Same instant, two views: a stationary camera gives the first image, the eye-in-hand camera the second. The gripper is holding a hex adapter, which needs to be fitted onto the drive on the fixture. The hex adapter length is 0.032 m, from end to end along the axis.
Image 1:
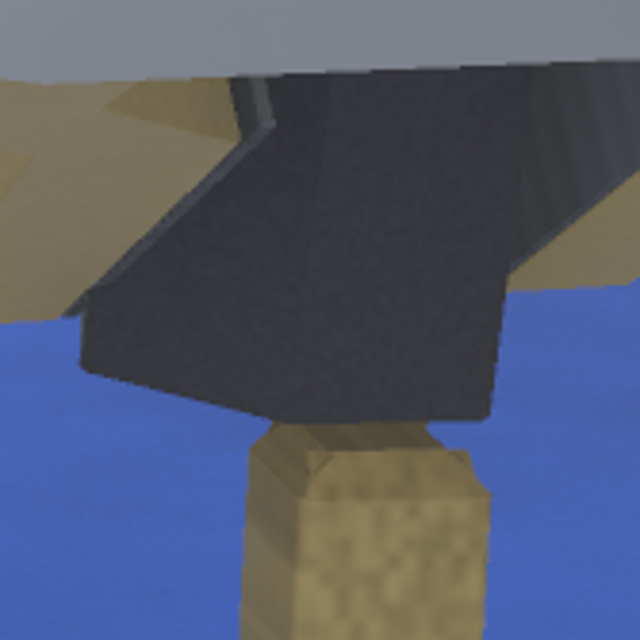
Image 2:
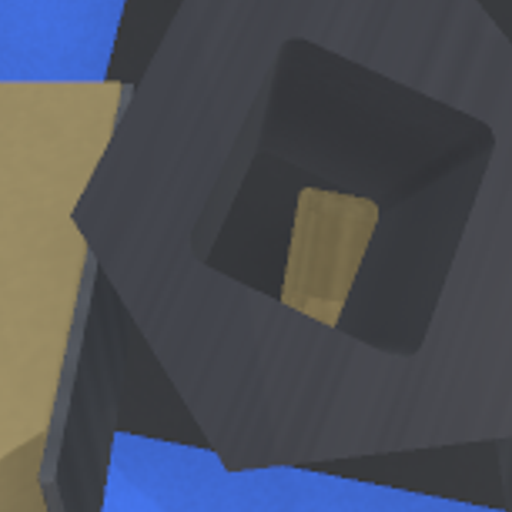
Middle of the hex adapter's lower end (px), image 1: (278, 370)
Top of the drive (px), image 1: (370, 433)
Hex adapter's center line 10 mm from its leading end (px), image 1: (304, 162)
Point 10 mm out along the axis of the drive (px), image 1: (381, 226)
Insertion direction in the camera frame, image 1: [-0.04, 0.99, 0.13]
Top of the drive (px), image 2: (353, 261)
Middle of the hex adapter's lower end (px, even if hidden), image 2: (291, 242)
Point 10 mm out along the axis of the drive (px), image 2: (361, 252)
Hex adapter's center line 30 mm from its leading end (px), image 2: (340, 195)
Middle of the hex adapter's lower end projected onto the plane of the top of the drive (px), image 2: (292, 245)
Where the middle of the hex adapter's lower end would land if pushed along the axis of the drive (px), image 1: (275, 432)
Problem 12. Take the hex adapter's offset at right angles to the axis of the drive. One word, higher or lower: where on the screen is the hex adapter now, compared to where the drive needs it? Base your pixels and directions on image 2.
higher
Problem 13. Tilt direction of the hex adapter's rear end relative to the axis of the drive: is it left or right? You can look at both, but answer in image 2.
Right
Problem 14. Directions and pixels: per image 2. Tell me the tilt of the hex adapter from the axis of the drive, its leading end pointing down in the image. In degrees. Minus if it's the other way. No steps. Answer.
0
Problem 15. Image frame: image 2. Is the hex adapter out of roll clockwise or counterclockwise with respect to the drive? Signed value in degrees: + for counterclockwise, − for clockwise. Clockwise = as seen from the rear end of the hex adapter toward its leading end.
-14
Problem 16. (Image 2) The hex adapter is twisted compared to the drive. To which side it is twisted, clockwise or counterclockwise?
Clockwise
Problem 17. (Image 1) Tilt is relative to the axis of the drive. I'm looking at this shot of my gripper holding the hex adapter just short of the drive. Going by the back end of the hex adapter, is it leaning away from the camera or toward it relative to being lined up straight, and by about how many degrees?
Away from the camera, 2°
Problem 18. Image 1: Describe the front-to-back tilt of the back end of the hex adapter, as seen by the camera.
Leaning away from the camera
